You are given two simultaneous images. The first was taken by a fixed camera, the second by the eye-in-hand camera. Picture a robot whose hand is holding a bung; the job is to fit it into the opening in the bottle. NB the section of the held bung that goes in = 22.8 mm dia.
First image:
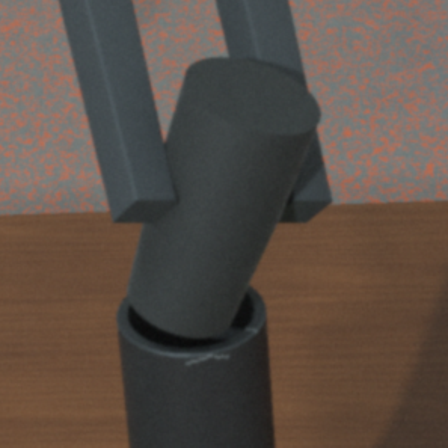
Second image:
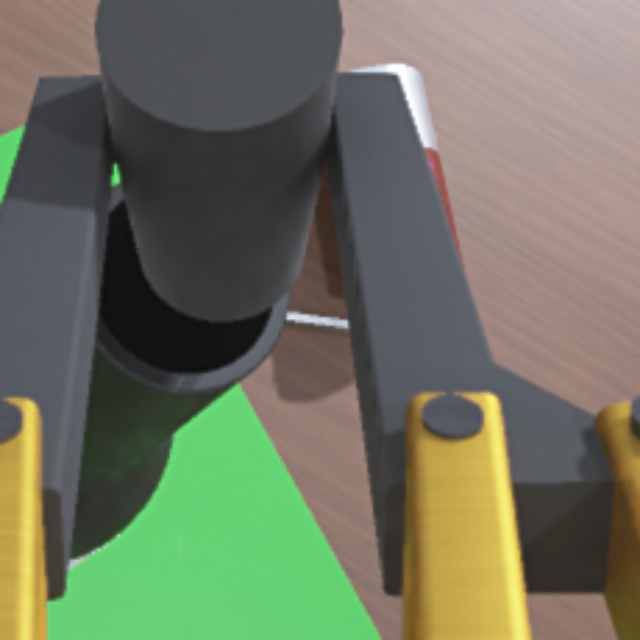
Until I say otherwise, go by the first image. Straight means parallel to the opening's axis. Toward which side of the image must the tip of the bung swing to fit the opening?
Right
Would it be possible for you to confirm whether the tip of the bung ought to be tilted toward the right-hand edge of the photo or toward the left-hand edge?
It ought to be tilted toward the right-hand edge.
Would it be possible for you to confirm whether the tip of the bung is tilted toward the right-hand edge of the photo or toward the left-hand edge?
It is tilted toward the left-hand edge.
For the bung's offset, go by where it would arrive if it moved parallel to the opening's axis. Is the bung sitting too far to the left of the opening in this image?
Yes
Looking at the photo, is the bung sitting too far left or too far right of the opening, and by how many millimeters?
Too far left, 2.0 mm
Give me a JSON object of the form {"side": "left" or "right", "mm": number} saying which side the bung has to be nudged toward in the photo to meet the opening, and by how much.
{"side": "right", "mm": 2.0}
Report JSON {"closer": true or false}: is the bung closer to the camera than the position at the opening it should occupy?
{"closer": true}
